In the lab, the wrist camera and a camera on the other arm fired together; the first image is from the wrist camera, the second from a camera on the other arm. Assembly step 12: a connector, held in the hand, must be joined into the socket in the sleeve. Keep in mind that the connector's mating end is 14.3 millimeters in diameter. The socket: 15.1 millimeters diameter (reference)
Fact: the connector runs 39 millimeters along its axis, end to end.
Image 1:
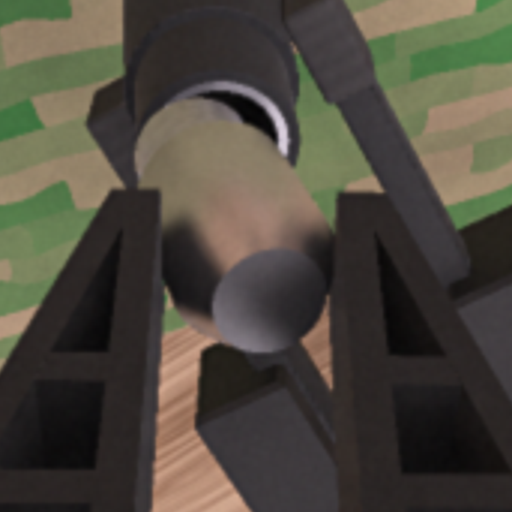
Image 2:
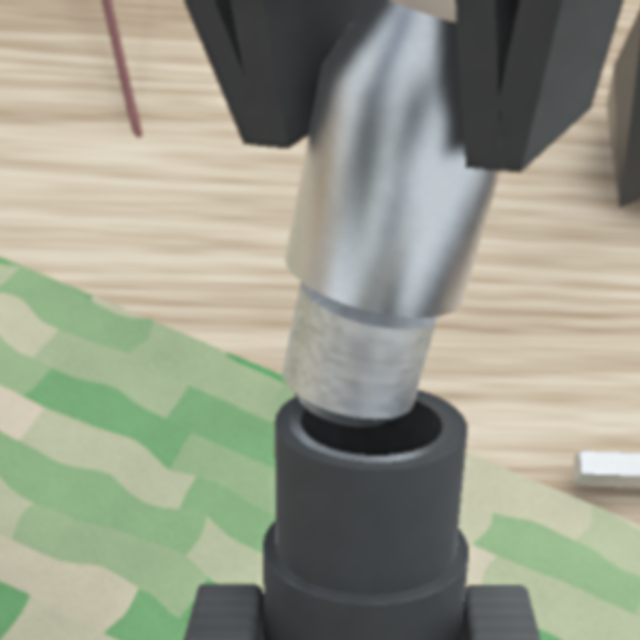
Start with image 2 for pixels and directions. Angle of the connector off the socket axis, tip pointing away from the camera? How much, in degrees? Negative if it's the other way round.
0
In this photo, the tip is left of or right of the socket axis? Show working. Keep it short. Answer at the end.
Tip at (344, 402), socket at (371, 422)
Gap along the axis ≈ 1.1 mm
Pushed straight in, it lands at (343, 412)
Its miss has a component of 27.9 px left
Scale that way ≈ 9.4 px/mm
Offset = 27.9 / 9.4 = 3.0 mm
=> Left
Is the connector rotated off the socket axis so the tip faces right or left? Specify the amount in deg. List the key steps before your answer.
Tip at (344, 402)
30 mm back along its center line: (415, 110)
If it were straight, that would be at (352, 100)
The difference has a component of 62.9 px right
At about 10.94 px/mm, that's 62.9 / 10.94 = 5.7 mm
Its tail end leans asin(5.7 / 30) = 11° that way, so its tip points left
=> 11 degrees left
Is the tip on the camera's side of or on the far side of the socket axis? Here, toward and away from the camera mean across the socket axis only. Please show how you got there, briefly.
Image 2: tip at (344, 402), socket at (371, 422)
Image 1: tip at (189, 146), socket at (218, 144)
Let g be the gap along the axis, d the offset away from image 2's camera, and s the offset to the right in image 2
s ≈ -3.0 mm
In image 2 it looks 2.0 mm out along the axis: 0.9 g + 0.45 d + 0.01 s = 2.0
In image 1 it looks -0.2 mm out along the axis: 0.49 g - 0.8 d - 0.34 s = -0.2
Solving: g = 1.1 mm, d = 2.2 mm
=> Far side
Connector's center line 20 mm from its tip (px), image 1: (227, 218)
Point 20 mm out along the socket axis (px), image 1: (229, 232)
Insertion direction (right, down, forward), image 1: [-0.08, -0.56, 0.82]
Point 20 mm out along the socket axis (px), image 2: (379, 232)
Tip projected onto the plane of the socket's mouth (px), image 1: (188, 141)
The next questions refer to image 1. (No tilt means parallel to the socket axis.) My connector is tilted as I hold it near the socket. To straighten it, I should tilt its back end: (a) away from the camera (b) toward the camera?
a
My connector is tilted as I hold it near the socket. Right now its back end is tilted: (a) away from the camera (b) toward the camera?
b
